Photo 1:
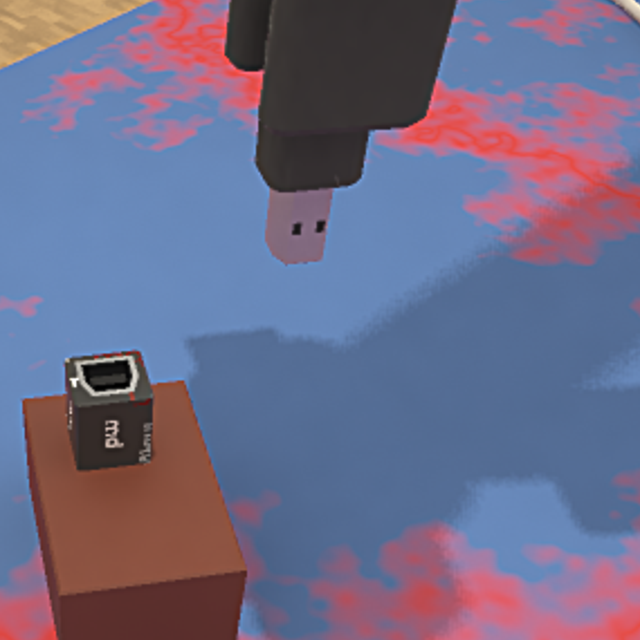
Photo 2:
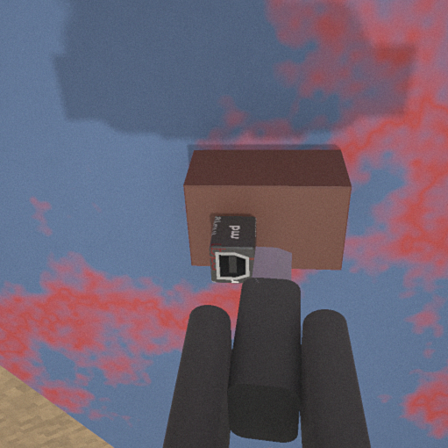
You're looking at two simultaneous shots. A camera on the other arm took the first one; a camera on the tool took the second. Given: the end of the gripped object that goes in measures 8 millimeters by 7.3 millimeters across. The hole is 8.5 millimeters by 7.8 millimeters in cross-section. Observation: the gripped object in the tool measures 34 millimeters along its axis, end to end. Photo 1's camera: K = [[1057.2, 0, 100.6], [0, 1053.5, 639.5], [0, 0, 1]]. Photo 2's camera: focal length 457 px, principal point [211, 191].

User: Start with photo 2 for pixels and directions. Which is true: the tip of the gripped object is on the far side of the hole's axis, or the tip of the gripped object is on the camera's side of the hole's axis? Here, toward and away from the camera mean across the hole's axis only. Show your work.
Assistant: Photo 2: tip at [273, 261], hole at [232, 266]
Photo 1: tip at [296, 250], hole at [108, 376]
Let g be the gap along the axis, d the offset away from photo 2's camera, and s the offset to the right in photo 2
s ≈ 9.9 mm
In photo 2 it looks -1.9 mm out along the axis: 0.66 g + 0.75 d - 0.04 s = -1.9
In photo 1 it looks 28.3 mm across the axis (right is positive): -0.99 d + 0.12 s = 28.3
Solving: g = 28.8 mm, d = -27.4 mm
So: Camera's side

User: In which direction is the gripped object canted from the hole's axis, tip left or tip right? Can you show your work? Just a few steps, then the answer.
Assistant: Tip at [273, 261]
30 mm back along its center line: [264, 390]
If it were straight, that would be at [275, 391]
The difference has a component of 10.4 px left
At about 6.59 px/mm, that's 10.4 / 6.59 = 1.6 mm
Its tail end leans asin(1.6 / 30) = 3° that way, so its tip points right
So: Right

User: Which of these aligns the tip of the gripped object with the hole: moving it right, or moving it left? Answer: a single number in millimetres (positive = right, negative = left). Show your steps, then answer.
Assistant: Tip at [273, 261], hole at [232, 266]
Gap along the axis ≈ 28.8 mm
Pushed straight in, it lands at [272, 189]
Its miss has a component of 35.8 px right
Scale that way ≈ 3.61 px/mm
Offset = 35.8 / 3.61 = 9.9 mm
So: -9.9

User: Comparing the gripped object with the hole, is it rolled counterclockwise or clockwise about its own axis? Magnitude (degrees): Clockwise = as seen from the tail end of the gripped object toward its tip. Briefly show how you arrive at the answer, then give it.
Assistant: Across its tip, its midline runs from [256, 260] to [291, 262]
Matched to the hole, that would run from [256, 260] to [291, 262]
So it's rolled about 0°
So: 0 degrees
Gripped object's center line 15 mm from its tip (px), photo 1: [310, 151]
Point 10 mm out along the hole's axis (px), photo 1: [108, 328]
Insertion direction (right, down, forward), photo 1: [0.01, 0.60, 0.80]
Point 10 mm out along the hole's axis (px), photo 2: [230, 290]
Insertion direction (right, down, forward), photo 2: [0.11, -0.53, 0.84]
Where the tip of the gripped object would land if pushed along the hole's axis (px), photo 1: [273, 400]
